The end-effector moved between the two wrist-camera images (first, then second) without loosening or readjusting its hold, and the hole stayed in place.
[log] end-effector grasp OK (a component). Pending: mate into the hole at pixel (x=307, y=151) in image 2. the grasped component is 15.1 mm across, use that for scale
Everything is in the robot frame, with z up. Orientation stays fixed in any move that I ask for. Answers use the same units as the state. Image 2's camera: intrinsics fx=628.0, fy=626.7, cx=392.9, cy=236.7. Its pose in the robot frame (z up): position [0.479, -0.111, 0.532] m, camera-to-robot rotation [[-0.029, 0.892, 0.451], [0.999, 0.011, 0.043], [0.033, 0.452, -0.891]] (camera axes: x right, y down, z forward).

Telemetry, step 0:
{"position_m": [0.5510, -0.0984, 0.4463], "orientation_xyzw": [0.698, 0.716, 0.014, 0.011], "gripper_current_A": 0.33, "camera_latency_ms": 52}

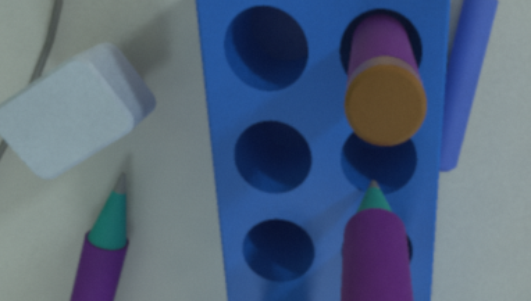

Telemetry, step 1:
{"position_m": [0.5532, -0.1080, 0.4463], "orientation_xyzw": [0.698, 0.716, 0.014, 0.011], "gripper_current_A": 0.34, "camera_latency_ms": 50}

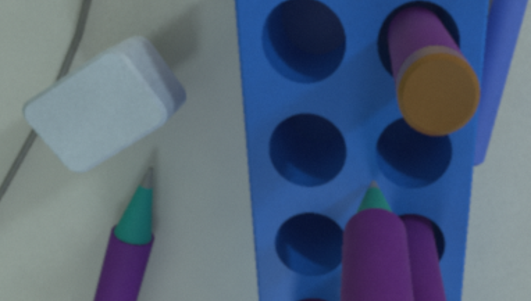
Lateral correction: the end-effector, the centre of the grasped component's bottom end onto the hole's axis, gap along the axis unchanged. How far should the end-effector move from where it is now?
[-0.0083, -0.0181, 0.0000]
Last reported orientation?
[0.698, 0.716, 0.014, 0.011]
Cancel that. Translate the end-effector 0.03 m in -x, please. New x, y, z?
[0.5232, -0.1080, 0.4463]
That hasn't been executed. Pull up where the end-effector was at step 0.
[0.5510, -0.0984, 0.4463]
